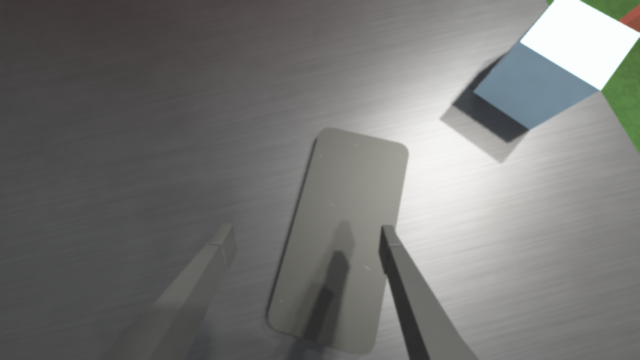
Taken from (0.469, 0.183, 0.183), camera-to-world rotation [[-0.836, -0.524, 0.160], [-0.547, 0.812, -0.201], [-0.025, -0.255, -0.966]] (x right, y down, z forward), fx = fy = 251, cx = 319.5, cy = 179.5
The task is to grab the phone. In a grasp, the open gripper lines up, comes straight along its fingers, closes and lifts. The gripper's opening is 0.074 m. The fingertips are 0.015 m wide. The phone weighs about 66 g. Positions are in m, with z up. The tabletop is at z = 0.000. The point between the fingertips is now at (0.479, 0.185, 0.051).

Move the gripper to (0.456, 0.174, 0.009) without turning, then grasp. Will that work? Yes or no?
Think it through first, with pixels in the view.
Open fingertips: (295, 244) and (406, 245)
Their height above the table: 0.009 m
Way in: a finger hits the phone at (287, 260).
Answer: No
